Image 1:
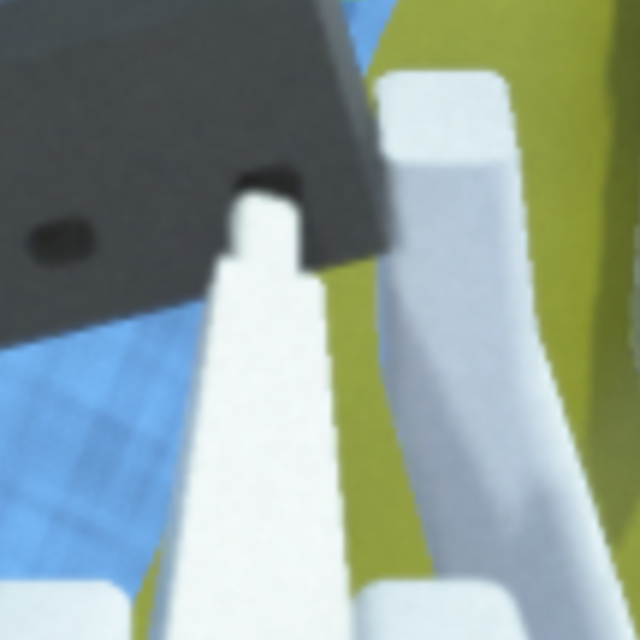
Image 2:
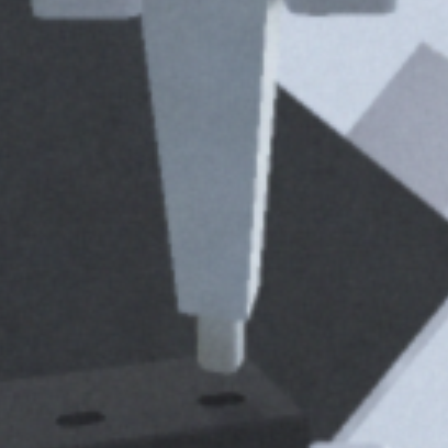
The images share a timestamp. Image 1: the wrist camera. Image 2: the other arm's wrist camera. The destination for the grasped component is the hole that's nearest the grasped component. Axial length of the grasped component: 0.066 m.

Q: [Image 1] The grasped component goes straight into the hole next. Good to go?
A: No. Swing the grasped component's tail end 21° to the near side, pivoting on its leading end. Turn it 31° counterclockwise, as seen from its tail end. Then slide it straight in.
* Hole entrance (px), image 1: [267, 191]
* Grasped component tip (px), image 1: [264, 211]
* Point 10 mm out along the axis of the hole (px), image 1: [263, 246]
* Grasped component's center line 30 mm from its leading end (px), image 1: [248, 566]
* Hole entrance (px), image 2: [221, 399]
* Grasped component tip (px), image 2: [219, 364]
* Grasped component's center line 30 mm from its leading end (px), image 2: [215, 100]
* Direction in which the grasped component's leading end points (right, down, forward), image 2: [0.05, 0.83, 0.56]
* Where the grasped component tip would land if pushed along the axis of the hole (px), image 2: [220, 399]
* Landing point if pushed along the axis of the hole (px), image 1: [266, 192]
